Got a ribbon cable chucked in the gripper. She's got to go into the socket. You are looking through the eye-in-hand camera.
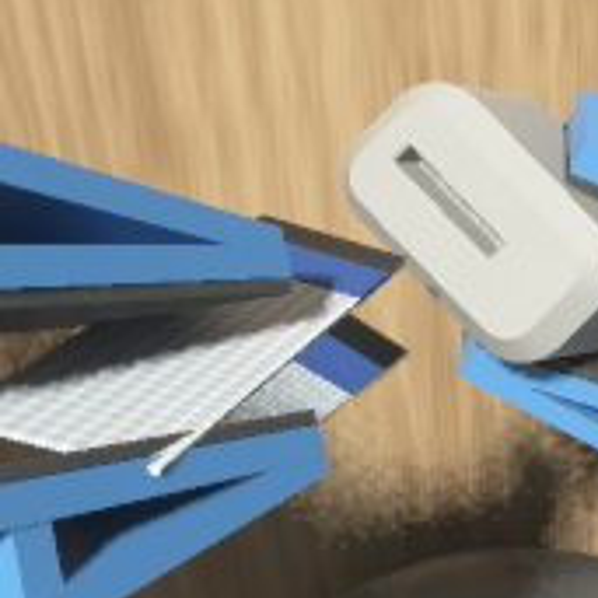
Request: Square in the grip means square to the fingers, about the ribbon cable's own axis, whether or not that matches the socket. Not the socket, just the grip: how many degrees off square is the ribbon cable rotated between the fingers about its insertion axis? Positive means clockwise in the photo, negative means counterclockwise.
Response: 30°
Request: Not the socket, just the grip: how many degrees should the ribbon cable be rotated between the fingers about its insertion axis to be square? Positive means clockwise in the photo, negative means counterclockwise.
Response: -30°
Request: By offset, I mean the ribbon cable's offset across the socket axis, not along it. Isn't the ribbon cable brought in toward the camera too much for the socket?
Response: No
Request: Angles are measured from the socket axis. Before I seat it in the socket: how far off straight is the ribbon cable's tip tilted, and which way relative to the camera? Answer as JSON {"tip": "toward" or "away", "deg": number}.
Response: {"tip": "away", "deg": 12}
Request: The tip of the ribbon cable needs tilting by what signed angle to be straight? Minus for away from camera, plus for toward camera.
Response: +12°
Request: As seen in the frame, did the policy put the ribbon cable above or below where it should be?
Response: Below
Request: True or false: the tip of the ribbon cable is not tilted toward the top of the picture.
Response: False
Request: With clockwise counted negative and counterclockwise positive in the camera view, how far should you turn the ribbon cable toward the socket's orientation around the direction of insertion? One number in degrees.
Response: -24°
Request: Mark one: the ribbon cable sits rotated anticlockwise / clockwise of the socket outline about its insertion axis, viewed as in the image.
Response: anticlockwise
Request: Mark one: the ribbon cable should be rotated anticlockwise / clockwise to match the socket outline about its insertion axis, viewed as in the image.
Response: clockwise
